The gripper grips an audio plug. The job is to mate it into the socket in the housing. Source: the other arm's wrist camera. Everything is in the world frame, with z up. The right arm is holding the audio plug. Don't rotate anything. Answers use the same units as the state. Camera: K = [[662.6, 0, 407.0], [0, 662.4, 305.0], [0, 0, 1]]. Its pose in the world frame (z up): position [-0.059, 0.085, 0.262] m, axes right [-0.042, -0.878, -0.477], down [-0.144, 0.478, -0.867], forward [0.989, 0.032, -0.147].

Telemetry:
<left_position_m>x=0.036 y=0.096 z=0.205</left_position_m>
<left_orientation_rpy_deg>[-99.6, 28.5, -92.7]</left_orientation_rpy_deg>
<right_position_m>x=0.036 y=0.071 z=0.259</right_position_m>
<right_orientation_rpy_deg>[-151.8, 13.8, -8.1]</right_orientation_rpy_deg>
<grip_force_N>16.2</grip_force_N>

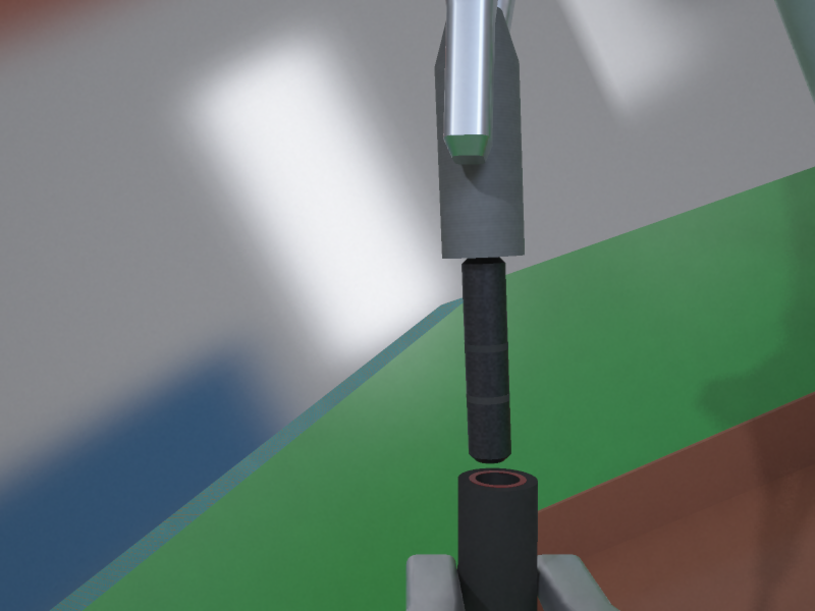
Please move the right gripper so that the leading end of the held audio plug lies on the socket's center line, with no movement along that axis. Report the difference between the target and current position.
x=-0.001 y=-0.001 z=0.000
